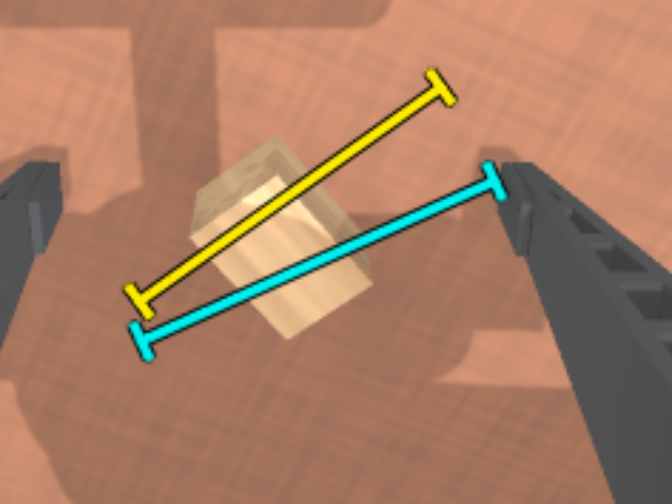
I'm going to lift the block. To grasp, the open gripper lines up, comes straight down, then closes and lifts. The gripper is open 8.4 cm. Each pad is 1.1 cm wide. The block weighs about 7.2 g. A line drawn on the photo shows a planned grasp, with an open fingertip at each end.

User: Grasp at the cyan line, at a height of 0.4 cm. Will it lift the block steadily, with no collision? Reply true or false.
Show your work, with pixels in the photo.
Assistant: Open fingertips: [141, 341] and [494, 181]
Way in: clear.
The fingers overlap it by 1.4 cm from their tips.
Width at the pads: 2.2 cm
Once gripped, the pads press on it about 5° from head-on.
Weight: about 7.2 g
Center of mass: [281, 236], 1.3 cm horizontally from the middle of where it's gripped
The pads can hold that.
Answer: true
